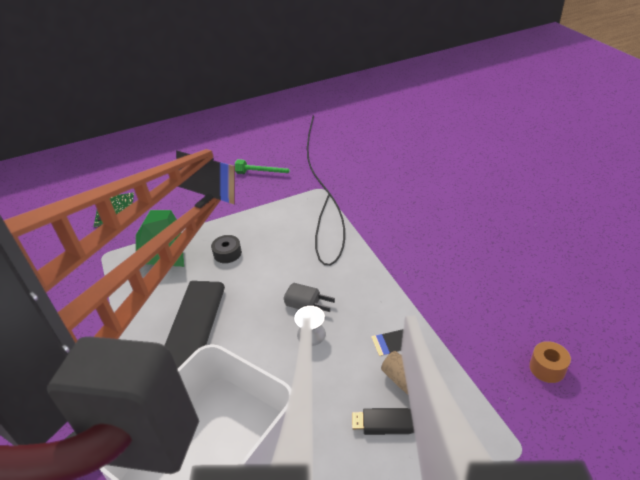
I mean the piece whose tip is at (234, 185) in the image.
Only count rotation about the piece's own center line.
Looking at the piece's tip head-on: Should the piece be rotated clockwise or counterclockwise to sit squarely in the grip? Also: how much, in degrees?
17° counterclockwise

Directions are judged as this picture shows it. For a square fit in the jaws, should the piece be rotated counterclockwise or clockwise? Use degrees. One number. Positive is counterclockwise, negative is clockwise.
+17
